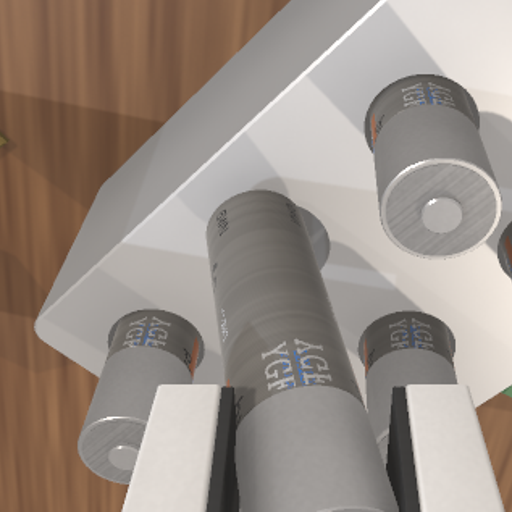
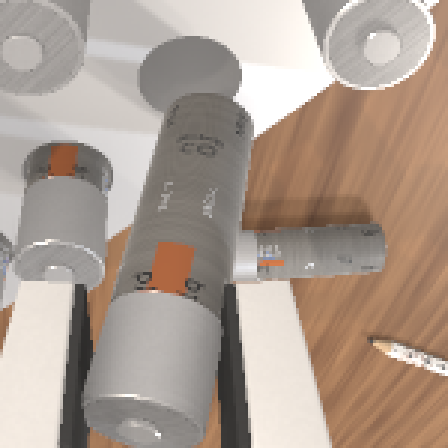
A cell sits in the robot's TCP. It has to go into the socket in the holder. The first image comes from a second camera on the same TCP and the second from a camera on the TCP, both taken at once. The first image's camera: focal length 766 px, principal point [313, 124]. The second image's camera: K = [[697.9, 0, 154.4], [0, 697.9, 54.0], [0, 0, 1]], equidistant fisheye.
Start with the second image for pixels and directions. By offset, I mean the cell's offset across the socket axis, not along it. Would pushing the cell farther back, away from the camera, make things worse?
Yes

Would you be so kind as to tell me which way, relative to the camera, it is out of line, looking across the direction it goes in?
Away from the camera

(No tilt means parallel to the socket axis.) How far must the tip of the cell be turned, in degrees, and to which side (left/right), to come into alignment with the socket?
12.3 degrees, left

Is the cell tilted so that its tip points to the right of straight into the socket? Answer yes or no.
yes
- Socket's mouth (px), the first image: [277, 245]
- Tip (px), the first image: [255, 230]
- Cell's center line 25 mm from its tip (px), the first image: [276, 321]
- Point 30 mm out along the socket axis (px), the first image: [266, 358]
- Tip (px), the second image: [208, 126]
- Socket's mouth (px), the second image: [190, 78]
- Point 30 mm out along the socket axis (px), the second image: [200, 188]
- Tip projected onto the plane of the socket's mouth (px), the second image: [206, 108]
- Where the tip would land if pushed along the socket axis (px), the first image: [257, 213]
